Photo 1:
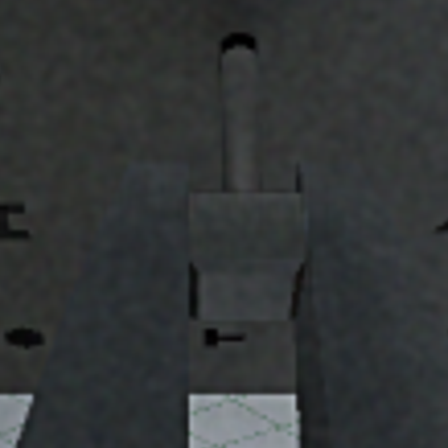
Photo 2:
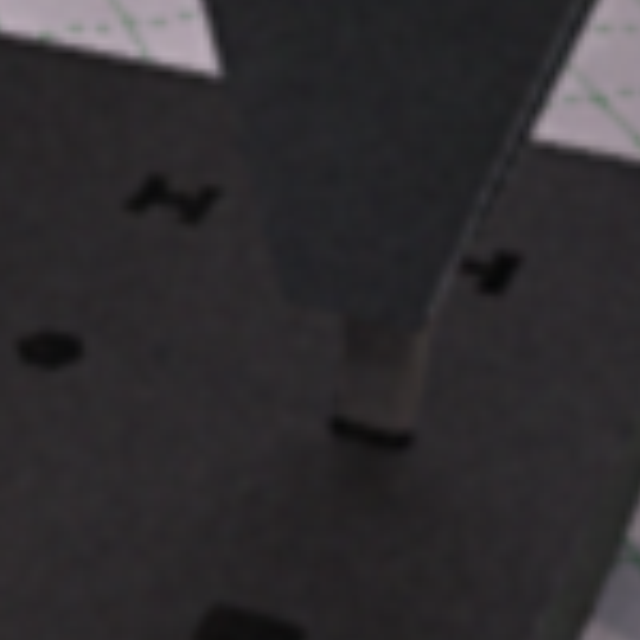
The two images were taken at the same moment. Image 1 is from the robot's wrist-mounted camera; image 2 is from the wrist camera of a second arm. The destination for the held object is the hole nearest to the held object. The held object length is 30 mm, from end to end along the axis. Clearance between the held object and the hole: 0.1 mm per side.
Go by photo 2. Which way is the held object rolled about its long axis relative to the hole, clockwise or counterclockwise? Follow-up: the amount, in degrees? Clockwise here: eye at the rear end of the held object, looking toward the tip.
0°
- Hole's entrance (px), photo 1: (238, 57)
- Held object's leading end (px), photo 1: (238, 71)
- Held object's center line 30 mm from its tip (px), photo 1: (245, 295)
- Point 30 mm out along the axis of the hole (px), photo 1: (244, 277)
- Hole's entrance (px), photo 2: (371, 432)
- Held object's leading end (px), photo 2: (374, 413)
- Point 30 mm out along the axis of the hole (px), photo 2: (413, 149)
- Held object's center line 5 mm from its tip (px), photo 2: (380, 369)
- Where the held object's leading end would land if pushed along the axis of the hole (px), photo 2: (371, 432)
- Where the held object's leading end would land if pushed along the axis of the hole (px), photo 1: (238, 57)
